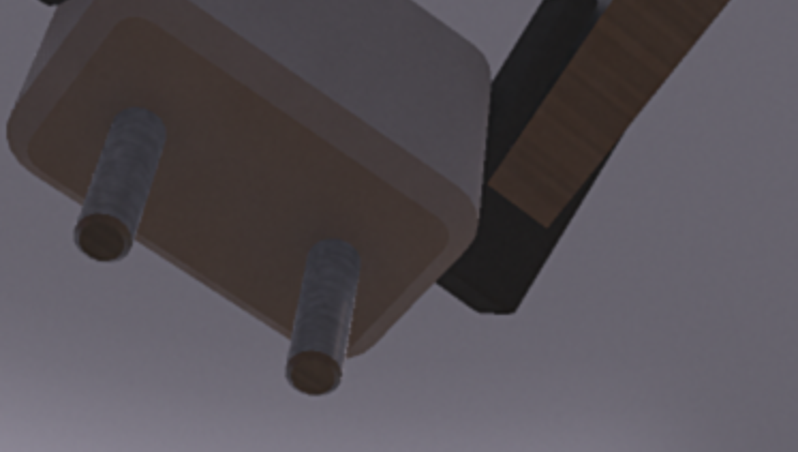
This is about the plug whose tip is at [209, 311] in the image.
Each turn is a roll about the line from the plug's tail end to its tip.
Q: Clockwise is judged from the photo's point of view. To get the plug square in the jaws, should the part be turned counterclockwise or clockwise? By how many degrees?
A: Clockwise, 2°
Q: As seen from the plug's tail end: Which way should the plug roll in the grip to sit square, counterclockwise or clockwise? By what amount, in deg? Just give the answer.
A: Counterclockwise, 2°
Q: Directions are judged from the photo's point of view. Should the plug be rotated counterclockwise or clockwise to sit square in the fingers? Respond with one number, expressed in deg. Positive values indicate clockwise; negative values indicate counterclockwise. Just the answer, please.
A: 2
